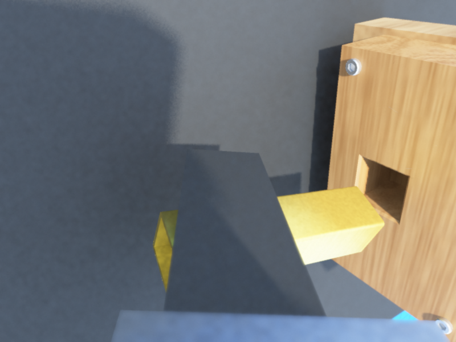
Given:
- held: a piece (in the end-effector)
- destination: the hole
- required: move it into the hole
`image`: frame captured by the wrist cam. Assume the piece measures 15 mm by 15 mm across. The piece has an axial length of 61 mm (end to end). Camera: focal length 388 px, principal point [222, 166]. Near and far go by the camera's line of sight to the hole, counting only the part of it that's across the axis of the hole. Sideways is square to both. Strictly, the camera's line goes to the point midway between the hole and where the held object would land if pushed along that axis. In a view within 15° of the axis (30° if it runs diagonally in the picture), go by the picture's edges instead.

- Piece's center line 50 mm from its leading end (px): [207, 246]
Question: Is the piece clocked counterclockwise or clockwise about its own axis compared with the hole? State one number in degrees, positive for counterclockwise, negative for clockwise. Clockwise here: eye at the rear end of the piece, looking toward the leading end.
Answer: -21
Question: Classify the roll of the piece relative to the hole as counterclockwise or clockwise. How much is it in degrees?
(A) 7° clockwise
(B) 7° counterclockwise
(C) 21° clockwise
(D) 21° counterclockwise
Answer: C
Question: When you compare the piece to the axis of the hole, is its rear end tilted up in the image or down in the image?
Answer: Up
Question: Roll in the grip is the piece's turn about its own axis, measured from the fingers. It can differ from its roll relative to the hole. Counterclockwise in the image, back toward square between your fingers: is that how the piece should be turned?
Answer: Yes
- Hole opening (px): [378, 189]
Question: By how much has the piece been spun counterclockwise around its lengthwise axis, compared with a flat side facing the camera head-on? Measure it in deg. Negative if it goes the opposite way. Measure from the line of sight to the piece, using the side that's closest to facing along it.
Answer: 31
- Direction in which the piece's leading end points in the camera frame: [0.90, -0.08, 0.42]
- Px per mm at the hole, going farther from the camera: 2.4
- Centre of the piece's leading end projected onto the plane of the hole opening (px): [383, 203]
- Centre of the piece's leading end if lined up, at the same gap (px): [353, 203]
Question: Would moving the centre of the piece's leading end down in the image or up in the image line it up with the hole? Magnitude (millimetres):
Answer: Up, 4.7 mm
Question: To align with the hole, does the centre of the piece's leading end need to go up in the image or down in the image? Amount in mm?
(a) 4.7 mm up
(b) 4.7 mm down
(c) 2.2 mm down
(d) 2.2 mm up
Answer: a
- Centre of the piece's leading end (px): [357, 219]
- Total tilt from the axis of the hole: 15°
